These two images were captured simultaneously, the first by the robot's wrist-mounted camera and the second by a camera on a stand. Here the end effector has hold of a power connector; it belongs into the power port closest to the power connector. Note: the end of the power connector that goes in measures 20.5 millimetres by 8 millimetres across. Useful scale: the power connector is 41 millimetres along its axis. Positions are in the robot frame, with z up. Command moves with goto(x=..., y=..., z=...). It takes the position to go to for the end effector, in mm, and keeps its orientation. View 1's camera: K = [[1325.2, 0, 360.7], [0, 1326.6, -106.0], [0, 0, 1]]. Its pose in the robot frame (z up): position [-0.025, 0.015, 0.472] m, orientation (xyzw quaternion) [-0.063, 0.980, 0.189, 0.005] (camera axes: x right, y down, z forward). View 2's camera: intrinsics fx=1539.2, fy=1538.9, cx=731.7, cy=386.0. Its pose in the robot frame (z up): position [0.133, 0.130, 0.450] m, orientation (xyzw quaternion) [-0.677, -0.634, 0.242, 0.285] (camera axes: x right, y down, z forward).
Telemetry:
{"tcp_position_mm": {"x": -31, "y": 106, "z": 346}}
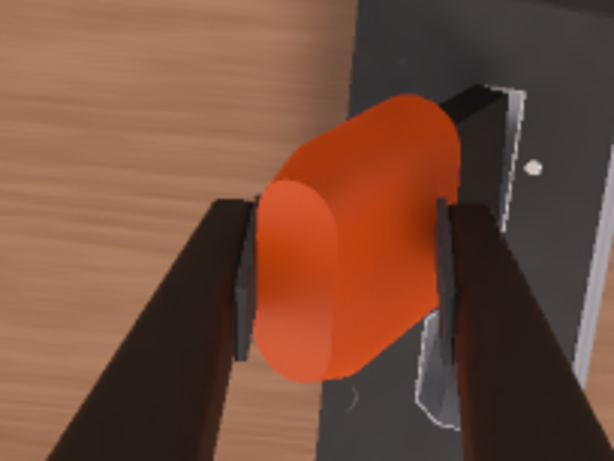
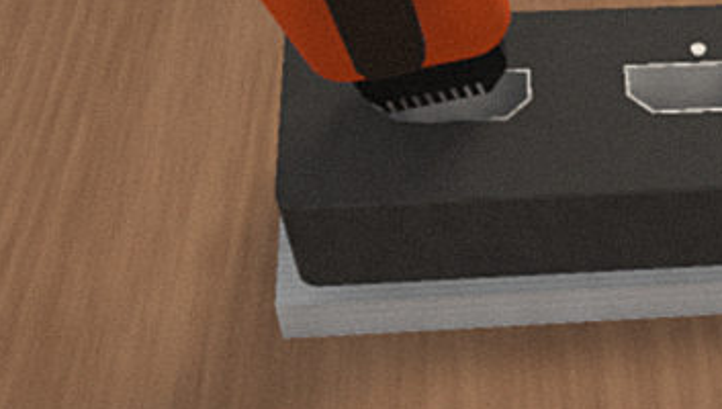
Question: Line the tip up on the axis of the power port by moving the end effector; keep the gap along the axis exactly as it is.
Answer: goto(x=-31, y=108, z=346)
